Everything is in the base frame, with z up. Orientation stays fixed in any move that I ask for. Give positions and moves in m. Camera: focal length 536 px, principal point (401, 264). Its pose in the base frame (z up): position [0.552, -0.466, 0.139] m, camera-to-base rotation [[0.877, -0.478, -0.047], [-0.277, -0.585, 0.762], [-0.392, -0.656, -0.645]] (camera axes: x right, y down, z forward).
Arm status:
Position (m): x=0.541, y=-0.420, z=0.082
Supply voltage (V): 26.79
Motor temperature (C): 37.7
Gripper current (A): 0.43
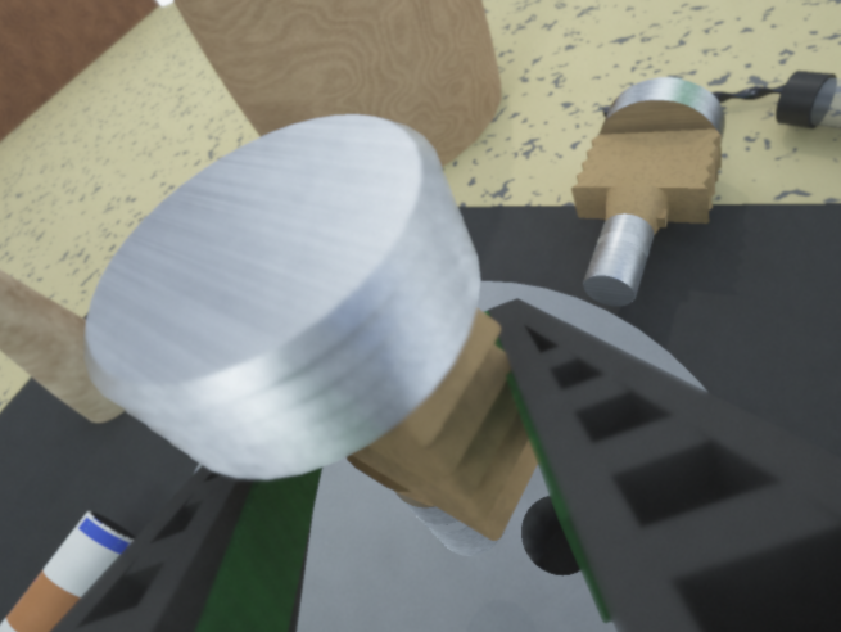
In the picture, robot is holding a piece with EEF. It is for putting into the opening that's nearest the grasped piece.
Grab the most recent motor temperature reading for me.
37.7 C
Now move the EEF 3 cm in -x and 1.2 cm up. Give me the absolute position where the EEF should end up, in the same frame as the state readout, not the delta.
x=0.511, y=-0.420, z=0.094
